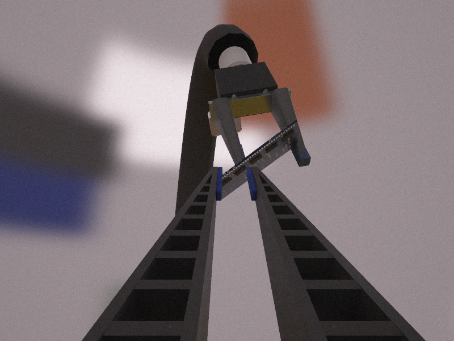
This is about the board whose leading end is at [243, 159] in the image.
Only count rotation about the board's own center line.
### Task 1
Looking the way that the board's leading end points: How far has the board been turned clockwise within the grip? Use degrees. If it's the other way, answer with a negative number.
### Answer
24
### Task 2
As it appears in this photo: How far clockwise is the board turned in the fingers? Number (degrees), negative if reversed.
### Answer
-24
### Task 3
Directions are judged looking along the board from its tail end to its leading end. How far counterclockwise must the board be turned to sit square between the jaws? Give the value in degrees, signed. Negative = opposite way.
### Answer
24
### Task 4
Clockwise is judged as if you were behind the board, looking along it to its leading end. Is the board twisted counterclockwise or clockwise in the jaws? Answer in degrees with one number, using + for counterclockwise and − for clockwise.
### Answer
-24
